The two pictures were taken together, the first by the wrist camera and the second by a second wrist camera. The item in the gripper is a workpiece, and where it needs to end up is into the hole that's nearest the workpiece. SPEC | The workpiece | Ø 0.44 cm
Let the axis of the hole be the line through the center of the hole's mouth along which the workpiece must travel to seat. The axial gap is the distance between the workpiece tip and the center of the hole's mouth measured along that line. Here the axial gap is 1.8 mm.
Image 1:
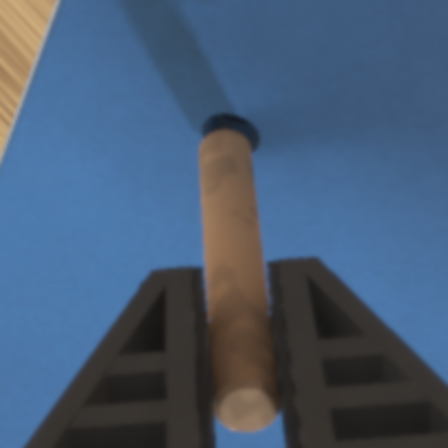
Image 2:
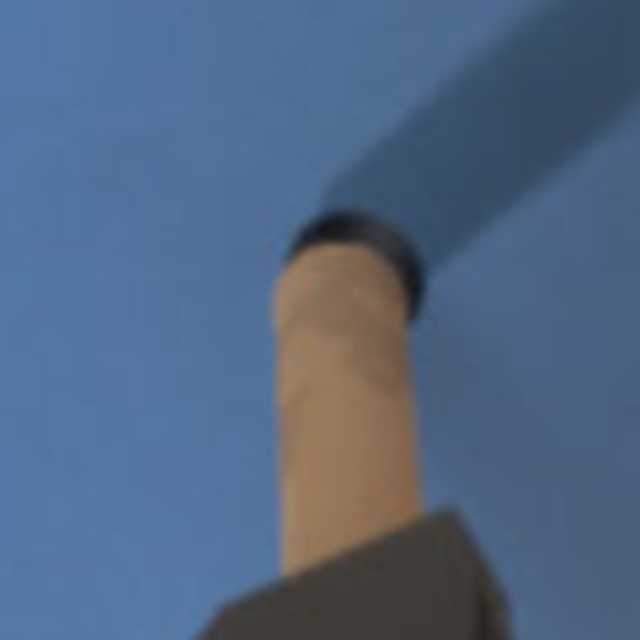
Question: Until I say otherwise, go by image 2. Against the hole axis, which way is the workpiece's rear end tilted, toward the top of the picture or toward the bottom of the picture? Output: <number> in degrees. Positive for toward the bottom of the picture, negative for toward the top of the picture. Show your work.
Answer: Tip at (338, 293)
10 mm back along its center line: (349, 457)
If it were straight, that would be at (246, 410)
The difference has a component of 41.4 px toward the bottom of the picture
At about 28.89 px/mm, that's 41.4 / 28.89 = 1.4 mm
Its rear end leans asin(1.4 / 10) = 8° that way, so its tip points toward the top of the picture
So: 8

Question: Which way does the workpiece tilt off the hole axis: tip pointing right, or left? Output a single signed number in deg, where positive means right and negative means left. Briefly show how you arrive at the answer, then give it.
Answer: Tip at (338, 293)
10 mm back along its center line: (349, 457)
If it were straight, that would be at (246, 410)
The difference has a component of 97.6 px right
At about 30.3 px/mm, that's 97.6 / 30.3 = 3.2 mm
Its rear end leans asin(3.2 / 10) = 19° that way, so its tip points left
So: -19

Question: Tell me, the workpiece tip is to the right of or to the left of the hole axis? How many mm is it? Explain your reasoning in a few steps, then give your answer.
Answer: Tip at (338, 293), hole at (355, 278)
Gap along the axis ≈ 1.8 mm
Pushed straight in, it lands at (353, 274)
Its miss has a component of 1.7 px left
Scale that way ≈ 27.83 px/mm
Offset = 1.7 / 27.83 = 0.1 mm
So: Left, 0.1 mm

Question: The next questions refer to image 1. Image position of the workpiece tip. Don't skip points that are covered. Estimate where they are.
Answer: (224, 149)

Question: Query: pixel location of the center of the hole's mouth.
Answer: (230, 135)

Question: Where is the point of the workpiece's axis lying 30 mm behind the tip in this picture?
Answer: (245, 389)

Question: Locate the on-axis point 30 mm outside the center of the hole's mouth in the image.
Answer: (141, 436)

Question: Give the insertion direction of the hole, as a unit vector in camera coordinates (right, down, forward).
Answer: [0.25, -0.61, 0.76]

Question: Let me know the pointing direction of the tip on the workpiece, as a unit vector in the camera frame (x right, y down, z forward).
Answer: [0.00, -0.40, 0.92]

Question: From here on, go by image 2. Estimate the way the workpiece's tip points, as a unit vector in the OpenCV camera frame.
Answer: [0.00, -0.40, 0.92]

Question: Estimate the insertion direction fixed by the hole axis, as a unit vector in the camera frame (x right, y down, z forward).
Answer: [0.32, -0.25, 0.91]

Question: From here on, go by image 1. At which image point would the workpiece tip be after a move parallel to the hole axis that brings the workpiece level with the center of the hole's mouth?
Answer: (228, 134)
